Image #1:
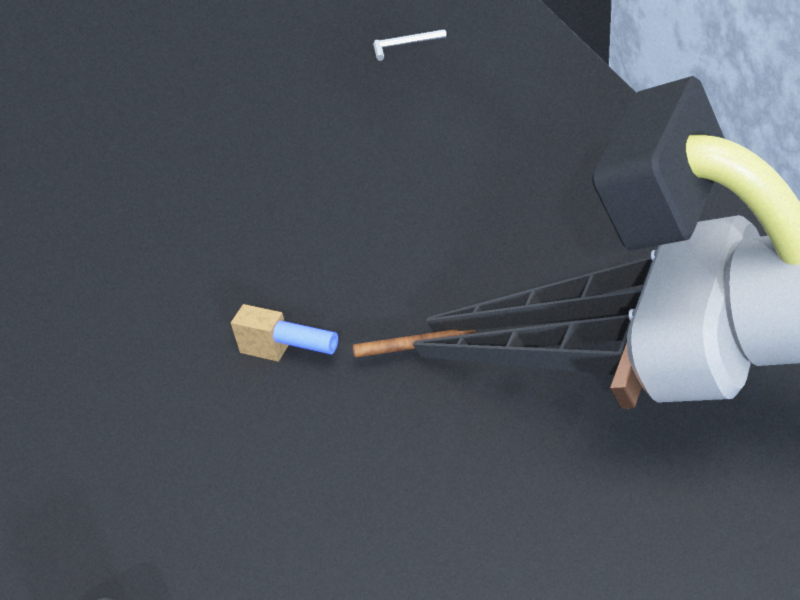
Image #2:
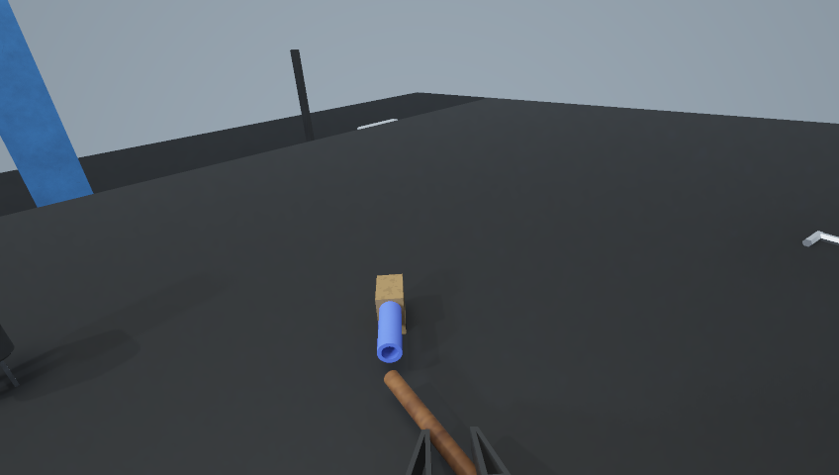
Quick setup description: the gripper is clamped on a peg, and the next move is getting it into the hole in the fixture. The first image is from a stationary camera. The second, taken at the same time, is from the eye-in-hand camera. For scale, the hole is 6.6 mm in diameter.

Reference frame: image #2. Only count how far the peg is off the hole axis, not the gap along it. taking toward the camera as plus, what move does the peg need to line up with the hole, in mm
+2 mm

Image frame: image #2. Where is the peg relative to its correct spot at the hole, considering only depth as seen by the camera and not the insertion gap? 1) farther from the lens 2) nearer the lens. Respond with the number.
1

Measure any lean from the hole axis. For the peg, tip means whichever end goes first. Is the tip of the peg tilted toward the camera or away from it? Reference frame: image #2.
toward

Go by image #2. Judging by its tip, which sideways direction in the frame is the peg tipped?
Left

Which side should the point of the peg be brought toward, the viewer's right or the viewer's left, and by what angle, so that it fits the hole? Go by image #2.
The viewer's right, 32.0°

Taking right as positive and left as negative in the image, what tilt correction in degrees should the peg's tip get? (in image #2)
32.0°
